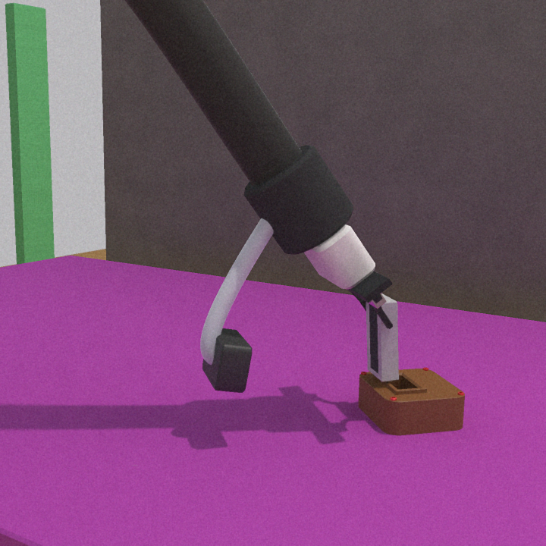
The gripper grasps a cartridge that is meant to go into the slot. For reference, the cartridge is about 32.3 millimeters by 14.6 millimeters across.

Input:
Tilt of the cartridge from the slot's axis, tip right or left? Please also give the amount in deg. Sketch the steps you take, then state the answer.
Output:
Tip at x=382, y=375
30 mm back along its center line: x=382, y=340
If it were straight, that would be at x=384, y=340
The difference has a component of 2.2 px left
At about 1.22 px/mm, that's 2.2 / 1.22 = 1.8 mm
Its upper end leans asin(1.8 / 30) = 3° that way, so its tip points right
So: 3 degrees right
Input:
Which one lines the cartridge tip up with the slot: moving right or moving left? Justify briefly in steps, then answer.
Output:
Tip at x=382, y=375, slot at x=400, y=380
Gap along the axis ≈ 1.8 mm
Pushed straight in, it lands at x=382, y=377
Its miss has a component of 17.7 px left
Scale that way ≈ 1.22 px/mm
Offset = 17.7 / 1.22 = 14.5 mm
So: Right
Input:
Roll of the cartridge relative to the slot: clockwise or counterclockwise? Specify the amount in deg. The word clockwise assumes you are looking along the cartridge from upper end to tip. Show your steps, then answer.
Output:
Across its tip, its midline runs from x=375, y=376 to x=390, y=374
Matched to the slot, that would run from x=375, y=376 to x=390, y=374
So it's rolled about 0°
So: 0 degrees
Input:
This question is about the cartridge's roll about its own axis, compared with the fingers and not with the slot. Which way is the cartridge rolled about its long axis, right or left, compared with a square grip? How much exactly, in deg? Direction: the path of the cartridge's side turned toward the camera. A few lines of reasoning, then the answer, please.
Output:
Across its tip, its midline runs from x=375, y=376 to x=390, y=374
Square in the fingers, that would run from x=375, y=376 to x=390, y=374
So it's rolled about 0°
So: 0 degrees
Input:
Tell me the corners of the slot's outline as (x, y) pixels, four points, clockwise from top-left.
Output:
x=381, y=374, x=401, y=373, x=419, y=387, x=398, y=388
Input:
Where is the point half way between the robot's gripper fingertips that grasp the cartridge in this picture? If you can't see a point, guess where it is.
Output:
x=381, y=321
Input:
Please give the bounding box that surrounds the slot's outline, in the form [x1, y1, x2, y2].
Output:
[381, 373, 419, 388]
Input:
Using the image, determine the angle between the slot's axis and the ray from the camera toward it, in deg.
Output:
72
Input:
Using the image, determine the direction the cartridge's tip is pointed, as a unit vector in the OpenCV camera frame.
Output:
[0.05, 0.98, 0.19]
